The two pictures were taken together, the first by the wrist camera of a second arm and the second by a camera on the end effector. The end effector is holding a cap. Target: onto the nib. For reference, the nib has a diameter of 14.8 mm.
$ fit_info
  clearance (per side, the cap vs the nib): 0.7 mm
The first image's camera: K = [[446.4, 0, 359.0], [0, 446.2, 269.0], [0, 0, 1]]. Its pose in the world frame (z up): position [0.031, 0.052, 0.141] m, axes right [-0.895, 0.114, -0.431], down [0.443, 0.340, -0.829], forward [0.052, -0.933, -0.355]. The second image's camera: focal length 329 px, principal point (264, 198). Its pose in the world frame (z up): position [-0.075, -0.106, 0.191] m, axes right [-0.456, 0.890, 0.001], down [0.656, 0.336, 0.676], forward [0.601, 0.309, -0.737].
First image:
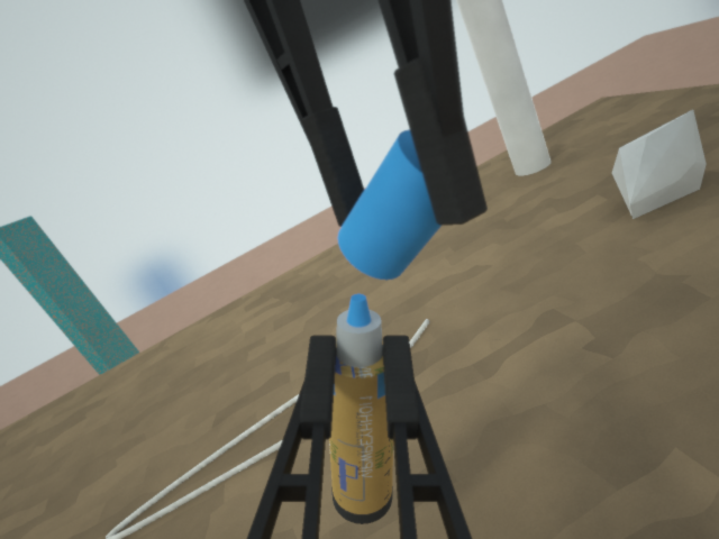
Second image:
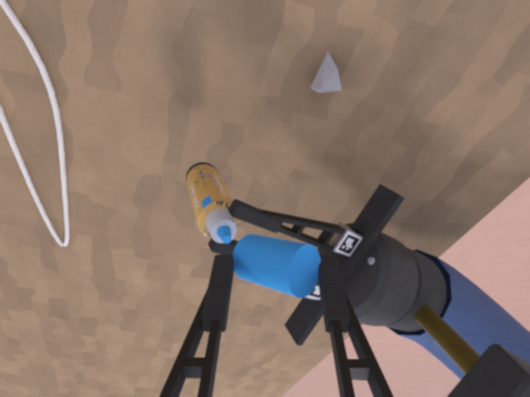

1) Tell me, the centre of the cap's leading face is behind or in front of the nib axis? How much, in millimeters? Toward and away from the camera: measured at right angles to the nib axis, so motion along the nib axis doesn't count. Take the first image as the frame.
in front, 5.0 mm
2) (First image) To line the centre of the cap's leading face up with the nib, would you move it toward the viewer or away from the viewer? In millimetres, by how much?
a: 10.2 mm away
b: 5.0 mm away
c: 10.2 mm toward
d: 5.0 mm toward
b
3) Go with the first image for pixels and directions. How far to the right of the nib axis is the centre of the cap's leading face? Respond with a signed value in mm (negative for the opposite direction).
+3.8
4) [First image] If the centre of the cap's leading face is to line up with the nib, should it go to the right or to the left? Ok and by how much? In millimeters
left, 3.8 mm
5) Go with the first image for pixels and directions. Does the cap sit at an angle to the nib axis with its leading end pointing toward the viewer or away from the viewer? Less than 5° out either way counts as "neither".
away
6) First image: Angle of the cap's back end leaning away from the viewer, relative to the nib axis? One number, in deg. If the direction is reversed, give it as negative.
-18
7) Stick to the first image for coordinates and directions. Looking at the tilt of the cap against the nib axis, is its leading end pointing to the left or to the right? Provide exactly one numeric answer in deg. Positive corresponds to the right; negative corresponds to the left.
-28
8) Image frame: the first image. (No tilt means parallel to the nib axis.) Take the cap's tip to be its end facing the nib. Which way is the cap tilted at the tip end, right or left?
Left
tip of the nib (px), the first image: (358, 297)
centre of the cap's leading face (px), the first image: (371, 250)
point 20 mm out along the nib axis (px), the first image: (357, 234)
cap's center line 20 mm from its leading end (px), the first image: (411, 195)
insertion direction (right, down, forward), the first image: [0.02, 0.89, 0.46]
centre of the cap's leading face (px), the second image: (249, 256)
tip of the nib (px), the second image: (227, 239)
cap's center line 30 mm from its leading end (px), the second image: (303, 270)
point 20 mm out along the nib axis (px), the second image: (236, 263)
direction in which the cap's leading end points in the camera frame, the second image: [-0.72, -0.05, 0.70]
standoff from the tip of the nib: 17.6 mm
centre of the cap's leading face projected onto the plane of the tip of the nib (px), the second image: (239, 236)
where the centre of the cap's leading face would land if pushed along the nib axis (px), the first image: (371, 306)
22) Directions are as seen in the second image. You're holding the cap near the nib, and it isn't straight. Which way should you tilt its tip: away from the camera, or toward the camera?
toward
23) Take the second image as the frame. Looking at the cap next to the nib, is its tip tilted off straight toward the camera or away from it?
Its tip is tilted off away from the camera.
